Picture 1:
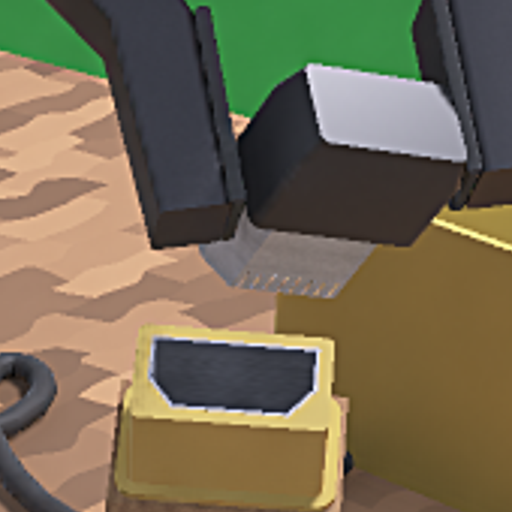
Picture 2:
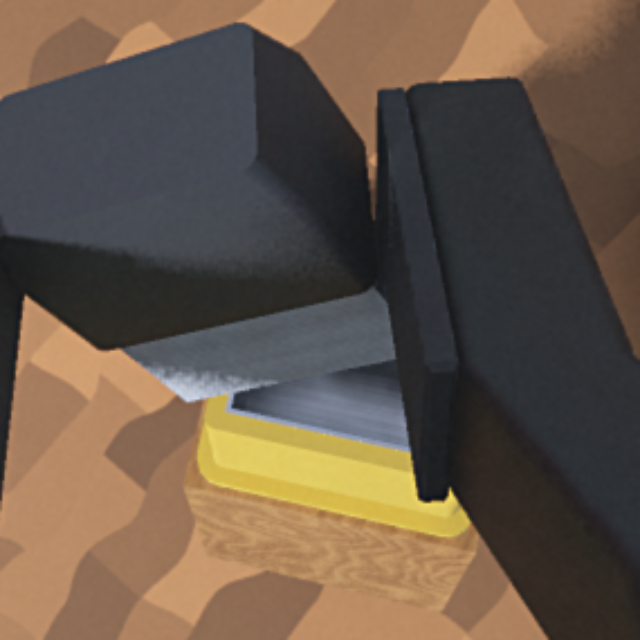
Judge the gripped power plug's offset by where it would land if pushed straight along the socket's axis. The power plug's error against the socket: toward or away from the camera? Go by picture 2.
Toward
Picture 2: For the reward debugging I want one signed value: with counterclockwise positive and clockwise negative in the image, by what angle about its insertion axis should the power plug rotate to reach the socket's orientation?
-16°
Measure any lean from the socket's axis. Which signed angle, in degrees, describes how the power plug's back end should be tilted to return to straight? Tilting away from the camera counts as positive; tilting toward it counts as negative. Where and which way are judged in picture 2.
-4°
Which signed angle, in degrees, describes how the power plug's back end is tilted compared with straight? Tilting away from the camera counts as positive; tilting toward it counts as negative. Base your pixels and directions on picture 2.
+4°
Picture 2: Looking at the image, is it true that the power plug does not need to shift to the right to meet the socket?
No
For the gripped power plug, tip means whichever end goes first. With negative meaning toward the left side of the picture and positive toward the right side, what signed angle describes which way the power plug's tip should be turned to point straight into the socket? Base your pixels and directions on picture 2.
-23°
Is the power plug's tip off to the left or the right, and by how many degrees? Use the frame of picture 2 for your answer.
The right, 23°
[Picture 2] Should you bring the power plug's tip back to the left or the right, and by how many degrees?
The left, 23°
